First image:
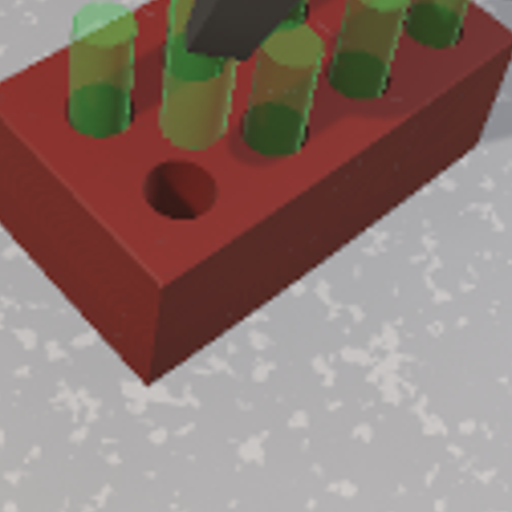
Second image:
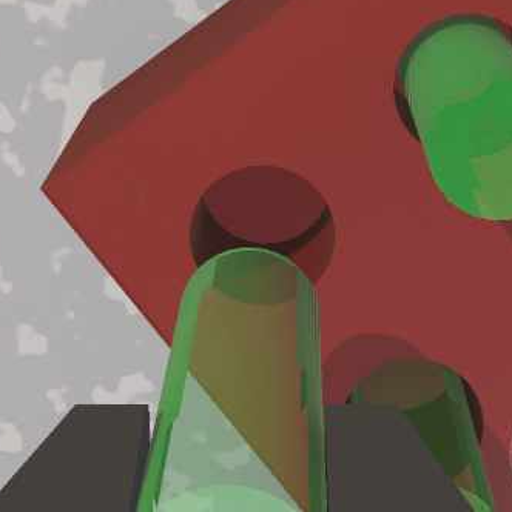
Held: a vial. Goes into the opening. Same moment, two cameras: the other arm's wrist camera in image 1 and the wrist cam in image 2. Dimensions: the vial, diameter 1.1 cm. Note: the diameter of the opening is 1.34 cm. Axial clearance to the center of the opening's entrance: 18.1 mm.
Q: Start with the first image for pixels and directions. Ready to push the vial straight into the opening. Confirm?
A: Yes. It's lined up and straight, so guide it straight in.
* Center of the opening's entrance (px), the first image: [180, 189]
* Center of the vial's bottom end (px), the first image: [192, 126]
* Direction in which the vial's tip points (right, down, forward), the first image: [-0.03, 0.70, 0.72]
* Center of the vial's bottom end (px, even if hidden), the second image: [249, 309]
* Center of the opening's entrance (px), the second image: [262, 236]
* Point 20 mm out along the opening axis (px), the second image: [256, 312]
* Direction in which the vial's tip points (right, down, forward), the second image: [0.00, -0.18, 0.98]
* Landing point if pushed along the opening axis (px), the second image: [255, 241]
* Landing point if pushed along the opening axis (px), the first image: [183, 192]
